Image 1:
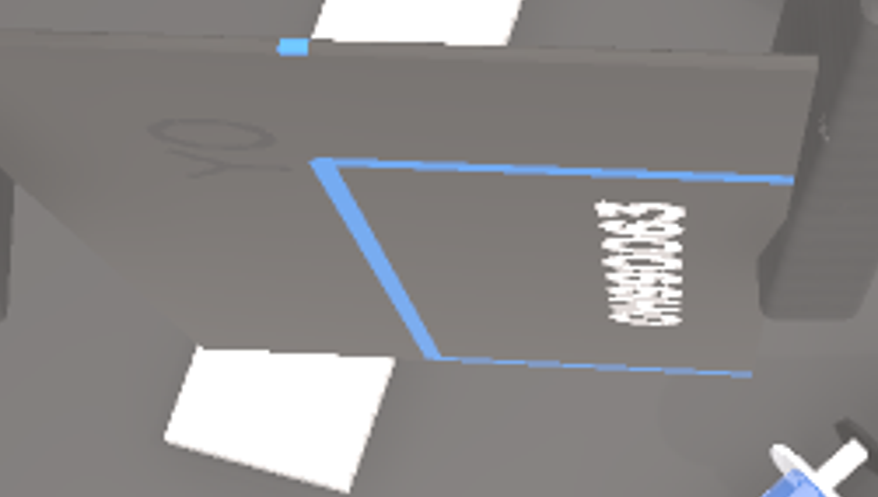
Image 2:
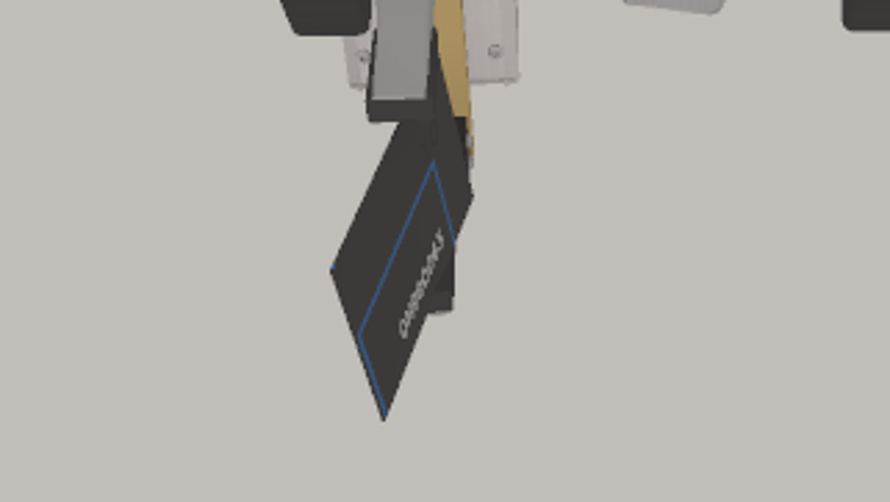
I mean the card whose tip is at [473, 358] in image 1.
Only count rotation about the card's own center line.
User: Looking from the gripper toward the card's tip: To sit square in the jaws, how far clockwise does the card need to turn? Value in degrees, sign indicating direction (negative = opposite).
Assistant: -5
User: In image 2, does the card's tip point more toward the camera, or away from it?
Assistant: toward
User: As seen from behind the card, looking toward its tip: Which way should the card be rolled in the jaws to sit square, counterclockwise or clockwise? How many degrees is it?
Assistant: 5° counterclockwise
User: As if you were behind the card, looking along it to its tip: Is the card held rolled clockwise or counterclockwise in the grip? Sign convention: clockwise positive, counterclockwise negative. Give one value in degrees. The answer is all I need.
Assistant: +5
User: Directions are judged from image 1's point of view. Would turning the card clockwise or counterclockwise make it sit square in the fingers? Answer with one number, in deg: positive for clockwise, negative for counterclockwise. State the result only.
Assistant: -5
